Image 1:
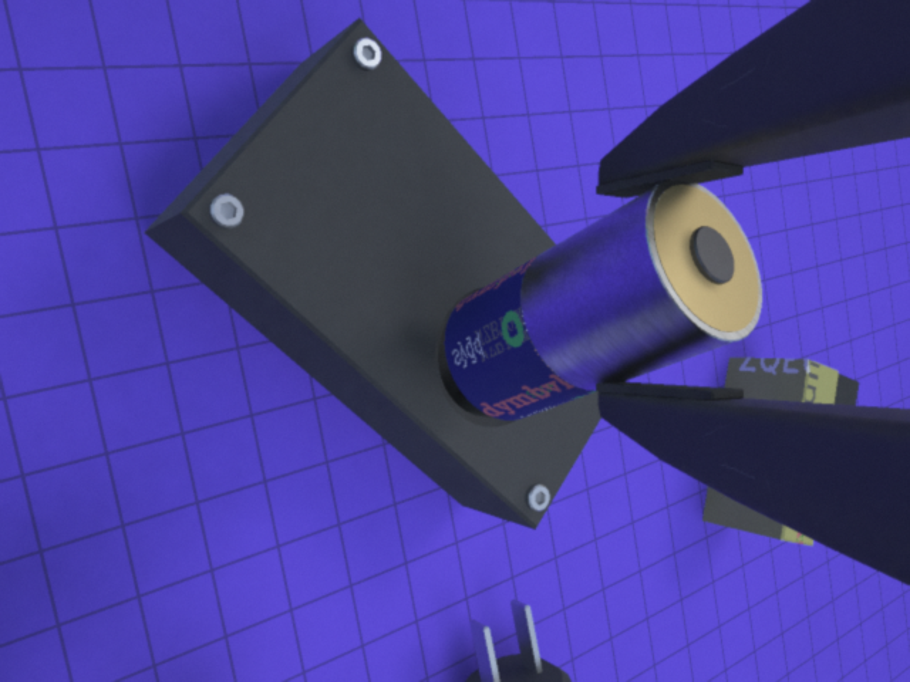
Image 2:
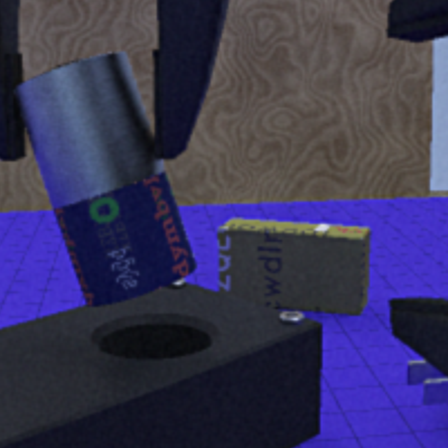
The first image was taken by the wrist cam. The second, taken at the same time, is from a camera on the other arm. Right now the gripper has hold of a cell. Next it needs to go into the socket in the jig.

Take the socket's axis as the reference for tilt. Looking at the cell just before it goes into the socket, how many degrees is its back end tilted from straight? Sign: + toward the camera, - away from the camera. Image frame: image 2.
-8°
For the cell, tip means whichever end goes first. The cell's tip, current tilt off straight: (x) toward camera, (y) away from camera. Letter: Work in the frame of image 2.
x
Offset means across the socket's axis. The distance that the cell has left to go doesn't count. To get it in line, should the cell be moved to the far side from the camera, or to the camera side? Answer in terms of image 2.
To the far side from the camera, 9.9 mm.
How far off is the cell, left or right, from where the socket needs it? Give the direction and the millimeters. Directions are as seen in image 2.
2.5 mm left
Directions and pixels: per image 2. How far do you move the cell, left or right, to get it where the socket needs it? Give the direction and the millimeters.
2.5 mm right
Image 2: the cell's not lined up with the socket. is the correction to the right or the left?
to the right
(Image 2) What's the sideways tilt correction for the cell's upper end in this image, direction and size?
Right, 17°
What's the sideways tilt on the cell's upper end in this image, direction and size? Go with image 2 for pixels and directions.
Left, 17°
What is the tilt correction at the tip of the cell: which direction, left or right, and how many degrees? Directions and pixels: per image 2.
Left, 17°
